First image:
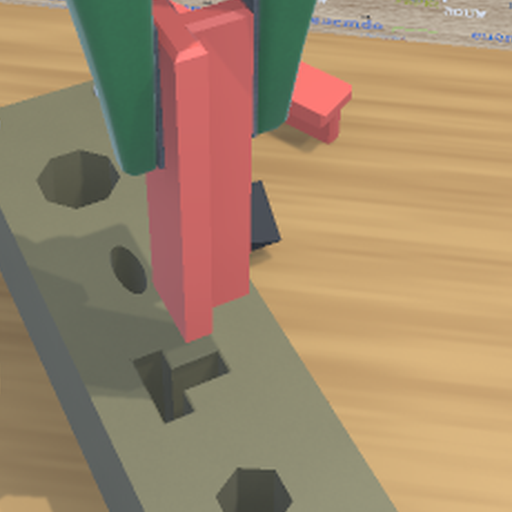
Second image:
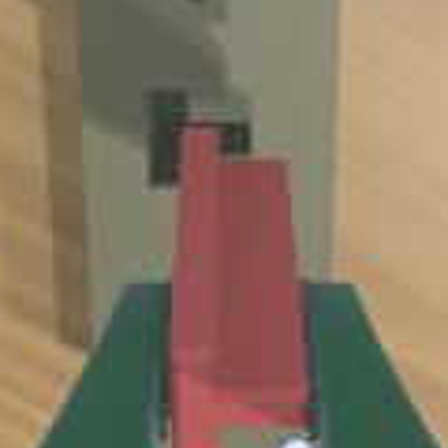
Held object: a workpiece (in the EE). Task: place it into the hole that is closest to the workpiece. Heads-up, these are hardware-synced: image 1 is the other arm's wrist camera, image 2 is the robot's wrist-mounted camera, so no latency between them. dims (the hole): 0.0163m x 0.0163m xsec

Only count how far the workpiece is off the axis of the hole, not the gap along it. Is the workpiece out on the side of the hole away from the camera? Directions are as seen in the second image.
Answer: No
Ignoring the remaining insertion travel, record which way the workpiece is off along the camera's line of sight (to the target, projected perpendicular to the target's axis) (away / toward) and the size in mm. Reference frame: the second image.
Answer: Toward, 2.0 mm
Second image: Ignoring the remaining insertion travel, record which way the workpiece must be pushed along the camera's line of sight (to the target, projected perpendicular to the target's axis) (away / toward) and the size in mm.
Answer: Away, 2.0 mm
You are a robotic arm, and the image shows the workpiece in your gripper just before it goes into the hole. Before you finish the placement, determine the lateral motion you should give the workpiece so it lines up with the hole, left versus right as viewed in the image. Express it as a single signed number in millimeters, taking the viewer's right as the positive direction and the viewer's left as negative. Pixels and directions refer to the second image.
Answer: -5.6 mm
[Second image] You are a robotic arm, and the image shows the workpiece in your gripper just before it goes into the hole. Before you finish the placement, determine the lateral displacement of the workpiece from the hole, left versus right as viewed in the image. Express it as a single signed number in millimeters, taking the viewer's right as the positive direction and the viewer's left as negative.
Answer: +5.6 mm
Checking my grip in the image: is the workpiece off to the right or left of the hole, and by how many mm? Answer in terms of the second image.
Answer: Right, 5.6 mm
